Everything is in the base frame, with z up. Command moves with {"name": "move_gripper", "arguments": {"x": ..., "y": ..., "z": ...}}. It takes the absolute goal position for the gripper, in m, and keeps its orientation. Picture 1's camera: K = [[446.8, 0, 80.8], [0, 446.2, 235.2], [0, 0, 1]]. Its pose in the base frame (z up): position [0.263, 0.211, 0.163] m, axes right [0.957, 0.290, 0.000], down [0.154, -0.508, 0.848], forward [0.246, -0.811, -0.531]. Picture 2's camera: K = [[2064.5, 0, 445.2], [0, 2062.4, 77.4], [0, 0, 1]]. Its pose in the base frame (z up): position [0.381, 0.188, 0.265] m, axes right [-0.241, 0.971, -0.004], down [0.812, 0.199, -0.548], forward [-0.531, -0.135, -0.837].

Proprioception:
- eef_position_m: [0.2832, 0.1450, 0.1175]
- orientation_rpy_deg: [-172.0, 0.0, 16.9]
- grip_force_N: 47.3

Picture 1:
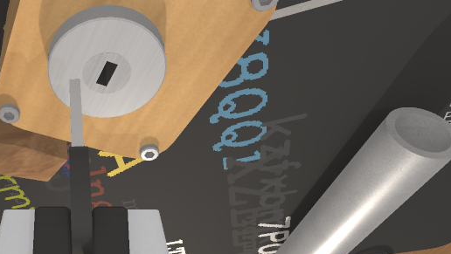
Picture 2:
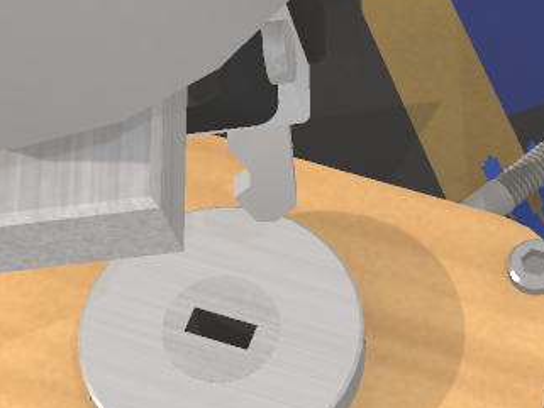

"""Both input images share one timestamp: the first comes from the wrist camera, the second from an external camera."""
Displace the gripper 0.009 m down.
{"name": "move_gripper", "arguments": {"x": 0.2832, "y": 0.1450, "z": 0.1085}}

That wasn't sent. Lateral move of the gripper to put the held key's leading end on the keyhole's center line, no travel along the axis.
{"name": "move_gripper", "arguments": {"x": 0.2926, "y": 0.1419, "z": 0.1175}}
